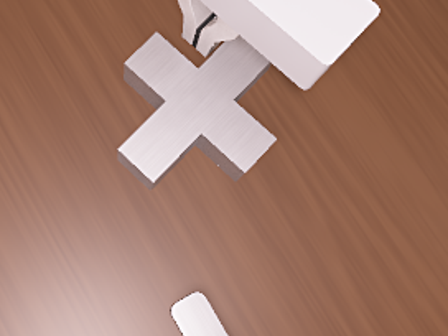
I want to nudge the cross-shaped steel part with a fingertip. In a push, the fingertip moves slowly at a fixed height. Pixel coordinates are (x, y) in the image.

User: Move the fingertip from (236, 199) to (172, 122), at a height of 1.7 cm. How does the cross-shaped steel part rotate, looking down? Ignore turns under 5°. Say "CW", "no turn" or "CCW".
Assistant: CW
